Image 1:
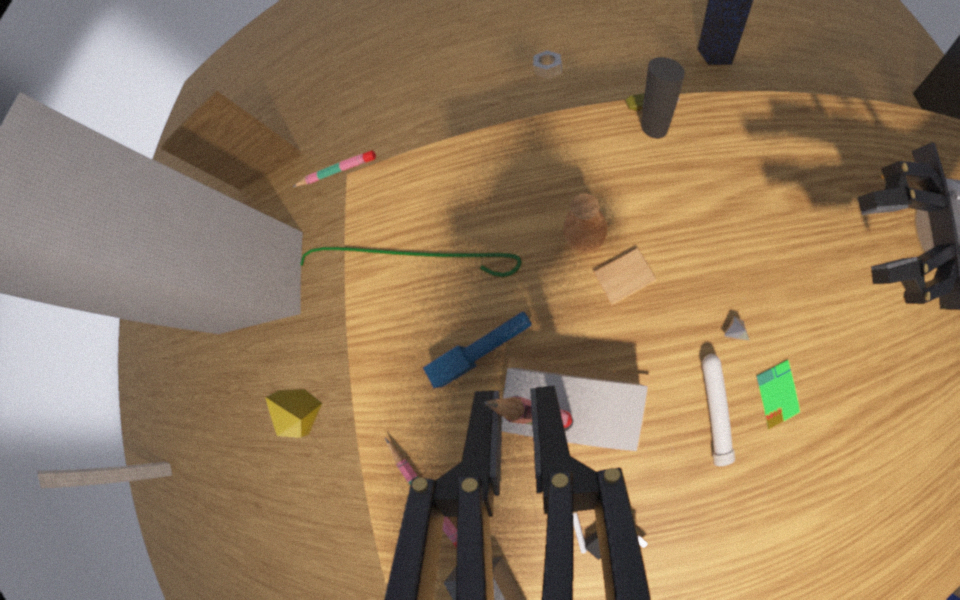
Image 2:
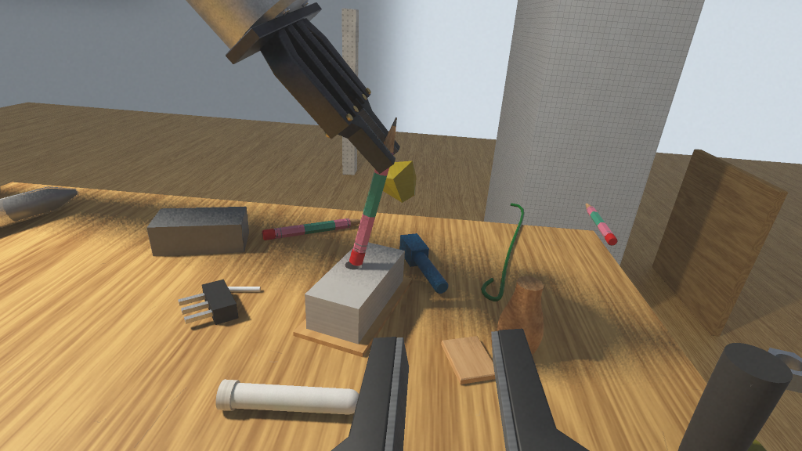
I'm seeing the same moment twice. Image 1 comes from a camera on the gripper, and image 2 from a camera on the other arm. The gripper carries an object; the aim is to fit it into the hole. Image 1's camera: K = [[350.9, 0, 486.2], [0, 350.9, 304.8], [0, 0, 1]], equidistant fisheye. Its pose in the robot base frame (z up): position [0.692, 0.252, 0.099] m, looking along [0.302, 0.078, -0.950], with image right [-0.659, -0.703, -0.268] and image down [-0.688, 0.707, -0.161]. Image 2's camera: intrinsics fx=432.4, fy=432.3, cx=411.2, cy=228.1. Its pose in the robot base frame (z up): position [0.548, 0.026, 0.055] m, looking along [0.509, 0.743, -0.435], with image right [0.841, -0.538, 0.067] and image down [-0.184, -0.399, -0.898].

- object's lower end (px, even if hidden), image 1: (564, 419)
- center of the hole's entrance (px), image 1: (562, 421)
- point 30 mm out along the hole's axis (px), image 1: (559, 430)
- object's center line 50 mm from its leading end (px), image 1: (541, 414)
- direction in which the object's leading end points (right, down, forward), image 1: [0.42, 0.34, 0.84]
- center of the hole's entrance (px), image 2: (353, 265)
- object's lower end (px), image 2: (355, 263)
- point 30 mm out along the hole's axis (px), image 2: (354, 229)
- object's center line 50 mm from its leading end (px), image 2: (372, 202)
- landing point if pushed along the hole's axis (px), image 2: (355, 266)
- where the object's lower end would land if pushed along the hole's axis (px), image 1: (564, 418)

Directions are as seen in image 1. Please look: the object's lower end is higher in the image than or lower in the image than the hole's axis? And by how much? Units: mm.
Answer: higher, 1.7 mm

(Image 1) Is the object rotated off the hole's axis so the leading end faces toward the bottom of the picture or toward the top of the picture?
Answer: down

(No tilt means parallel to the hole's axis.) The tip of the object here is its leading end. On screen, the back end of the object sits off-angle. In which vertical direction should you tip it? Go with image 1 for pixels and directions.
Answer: Down
